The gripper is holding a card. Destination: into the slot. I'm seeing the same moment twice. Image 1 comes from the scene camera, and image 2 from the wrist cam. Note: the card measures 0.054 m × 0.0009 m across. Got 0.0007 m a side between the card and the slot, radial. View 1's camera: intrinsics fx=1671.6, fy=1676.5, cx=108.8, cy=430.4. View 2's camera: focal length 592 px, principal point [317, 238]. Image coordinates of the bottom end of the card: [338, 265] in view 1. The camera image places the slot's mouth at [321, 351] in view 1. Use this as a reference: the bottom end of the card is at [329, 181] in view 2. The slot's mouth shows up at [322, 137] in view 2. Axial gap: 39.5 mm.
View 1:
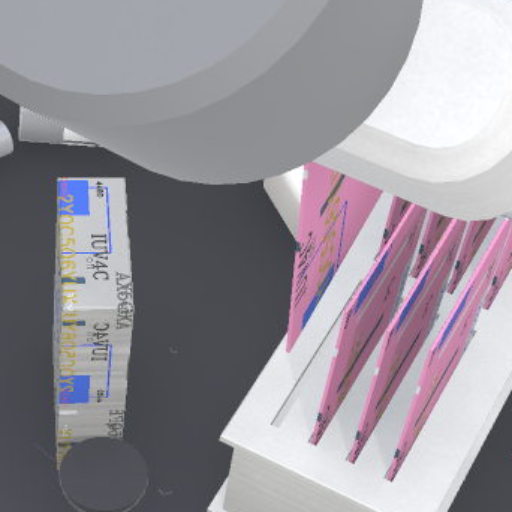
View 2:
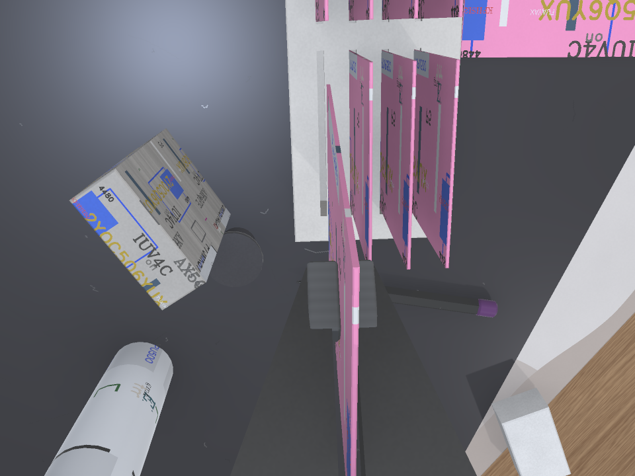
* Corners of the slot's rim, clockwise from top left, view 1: [360, 279], [368, 283], [278, 428], [270, 424]
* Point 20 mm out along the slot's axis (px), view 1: [333, 302]
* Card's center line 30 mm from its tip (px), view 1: [348, 192]
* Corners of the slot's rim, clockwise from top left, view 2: [316, 50], [323, 50], [327, 215], [320, 216]
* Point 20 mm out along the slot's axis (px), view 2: [324, 149]
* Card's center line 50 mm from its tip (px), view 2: [340, 284]
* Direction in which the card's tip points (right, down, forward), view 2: [-0.03, -0.50, 0.87]
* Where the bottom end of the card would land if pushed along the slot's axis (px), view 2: [323, 152]
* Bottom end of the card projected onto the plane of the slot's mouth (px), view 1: [314, 365]
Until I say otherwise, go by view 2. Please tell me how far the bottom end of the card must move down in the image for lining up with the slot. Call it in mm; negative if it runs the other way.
-5.1
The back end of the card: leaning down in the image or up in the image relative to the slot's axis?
Down
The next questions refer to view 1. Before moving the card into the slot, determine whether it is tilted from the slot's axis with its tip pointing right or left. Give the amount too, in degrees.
Right, 3°
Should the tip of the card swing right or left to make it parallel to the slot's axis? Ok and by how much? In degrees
Left, 3°
